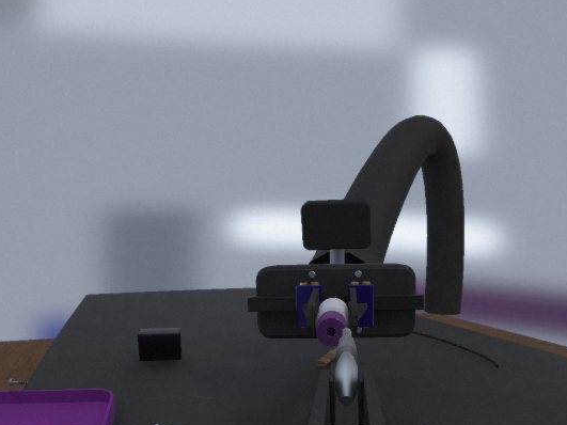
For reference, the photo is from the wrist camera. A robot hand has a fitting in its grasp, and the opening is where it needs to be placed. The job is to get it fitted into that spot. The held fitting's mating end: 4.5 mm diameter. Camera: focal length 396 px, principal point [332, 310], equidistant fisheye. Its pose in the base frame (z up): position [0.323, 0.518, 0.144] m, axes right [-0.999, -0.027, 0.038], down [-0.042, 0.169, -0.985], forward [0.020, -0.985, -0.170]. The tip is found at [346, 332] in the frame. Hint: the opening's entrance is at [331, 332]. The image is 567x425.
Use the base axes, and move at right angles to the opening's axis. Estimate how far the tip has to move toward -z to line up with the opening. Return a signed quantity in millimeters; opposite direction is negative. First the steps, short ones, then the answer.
Move to the right ≈ -7.7 mm, along [-1.00, 0.00, -0.01]
Move further from the camera ≈ 1.2 mm, along [0.01, -0.07, -1.00]
z: -7.7 × -0.01 + 1.2 × -1.0 = -1.1 mm
=> 1.1
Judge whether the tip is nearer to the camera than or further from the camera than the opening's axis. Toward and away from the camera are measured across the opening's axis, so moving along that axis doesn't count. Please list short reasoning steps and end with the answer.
Tip at [346, 332], opening at [331, 332]
Gap along the axis ≈ 2.2 mm
Pushed straight in, it lands at [346, 330]
Its miss has a component of 2.2 px nearer to the camera
Scale that way ≈ 1.91 px/mm
Offset = 2.2 / 1.91 = 1.2 mm
=> nearer
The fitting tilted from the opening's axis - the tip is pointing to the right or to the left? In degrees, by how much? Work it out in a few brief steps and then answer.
Tip at [346, 332]
50 mm back along its center line: [346, 376]
If it were straight, that would be at [347, 370]
The difference has a component of 0.1 px to the left
At about 2.66 px/mm, that's 0.1 / 2.66 = 0.0 mm
Its back end leans asin(0.0 / 50) = 0° that way
=> 0°
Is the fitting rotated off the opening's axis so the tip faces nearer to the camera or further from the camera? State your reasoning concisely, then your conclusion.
Tip at [346, 332]
50 mm back along its center line: [346, 376]
If it were straight, that would be at [347, 370]
The difference has a component of 6.0 px further from the camera
At about 2.45 px/mm, that's 6.0 / 2.45 = 2.4 mm
Its back end leans asin(2.4 / 50) = 3° that way, so its tip points nearer to the camera
=> nearer
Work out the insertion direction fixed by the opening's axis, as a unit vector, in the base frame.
[0.00, -1.00, 0.07]
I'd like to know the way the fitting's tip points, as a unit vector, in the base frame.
[0.00, -0.99, 0.12]
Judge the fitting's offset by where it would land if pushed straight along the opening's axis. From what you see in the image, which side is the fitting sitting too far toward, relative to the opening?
The right
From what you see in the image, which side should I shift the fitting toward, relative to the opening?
The left
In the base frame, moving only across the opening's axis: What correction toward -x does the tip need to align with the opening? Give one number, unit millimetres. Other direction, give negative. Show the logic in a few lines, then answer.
Move to the right ≈ -7.7 mm, along [-1.00, 0.00, -0.01]
Move further from the camera ≈ 1.2 mm, along [0.01, -0.07, -1.00]
x: -7.7 × -1.0 + 1.2 × 0.01 = 7.7 mm
=> -7.7
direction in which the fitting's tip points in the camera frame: [0.03, -0.28, 0.96]
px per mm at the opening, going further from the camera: 1.9
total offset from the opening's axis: 7.8 mm
